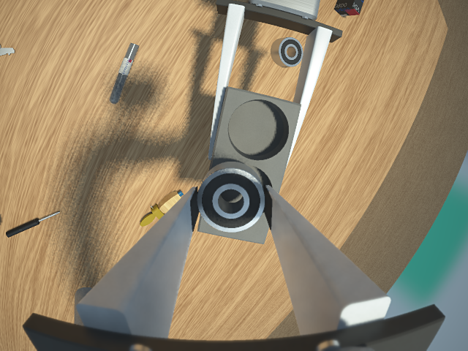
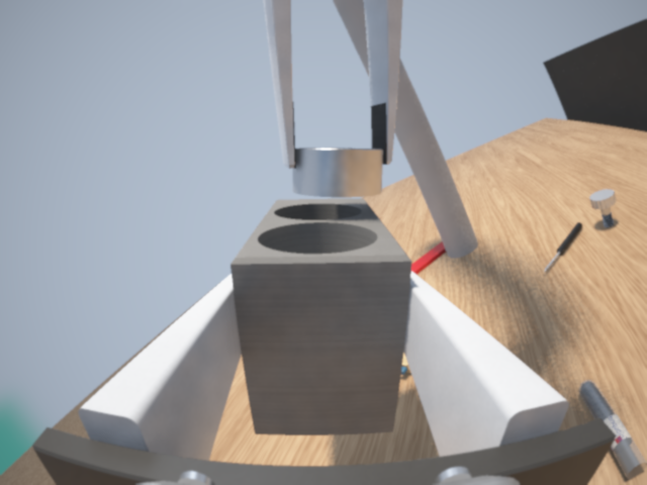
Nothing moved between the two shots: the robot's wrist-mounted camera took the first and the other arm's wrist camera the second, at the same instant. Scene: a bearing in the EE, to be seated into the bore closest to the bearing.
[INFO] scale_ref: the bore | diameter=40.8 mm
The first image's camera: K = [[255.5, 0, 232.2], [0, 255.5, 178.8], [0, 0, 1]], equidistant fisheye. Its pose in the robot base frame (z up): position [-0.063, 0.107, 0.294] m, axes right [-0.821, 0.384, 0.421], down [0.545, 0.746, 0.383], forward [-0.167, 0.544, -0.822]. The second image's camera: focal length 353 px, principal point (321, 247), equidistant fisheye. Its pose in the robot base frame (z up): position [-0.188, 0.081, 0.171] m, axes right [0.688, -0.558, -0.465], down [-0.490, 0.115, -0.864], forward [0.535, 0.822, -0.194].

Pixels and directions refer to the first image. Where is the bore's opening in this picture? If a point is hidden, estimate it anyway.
(243, 193)
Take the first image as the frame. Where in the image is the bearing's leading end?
(231, 191)
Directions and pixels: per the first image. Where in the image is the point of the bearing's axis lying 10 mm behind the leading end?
(231, 196)
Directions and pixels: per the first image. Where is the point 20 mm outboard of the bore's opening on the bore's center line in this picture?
(244, 203)
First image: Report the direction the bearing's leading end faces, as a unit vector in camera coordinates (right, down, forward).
[0.02, -0.25, 0.97]
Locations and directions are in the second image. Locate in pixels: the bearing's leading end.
(337, 190)
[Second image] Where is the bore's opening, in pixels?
(317, 210)
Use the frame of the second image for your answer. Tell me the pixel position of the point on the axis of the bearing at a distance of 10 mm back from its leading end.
(337, 168)
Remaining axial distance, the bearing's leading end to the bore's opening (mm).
10 mm
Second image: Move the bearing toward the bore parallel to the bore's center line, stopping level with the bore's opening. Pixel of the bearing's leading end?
(337, 211)
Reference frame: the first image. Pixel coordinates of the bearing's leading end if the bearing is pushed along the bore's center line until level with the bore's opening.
(231, 187)
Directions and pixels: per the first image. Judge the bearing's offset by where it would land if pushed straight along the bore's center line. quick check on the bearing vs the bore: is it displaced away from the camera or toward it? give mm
toward the camera, 5 mm
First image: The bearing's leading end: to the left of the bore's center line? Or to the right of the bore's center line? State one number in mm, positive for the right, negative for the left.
-8
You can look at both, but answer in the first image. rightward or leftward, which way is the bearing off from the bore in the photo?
leftward
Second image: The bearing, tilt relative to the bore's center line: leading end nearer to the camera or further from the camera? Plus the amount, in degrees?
0°
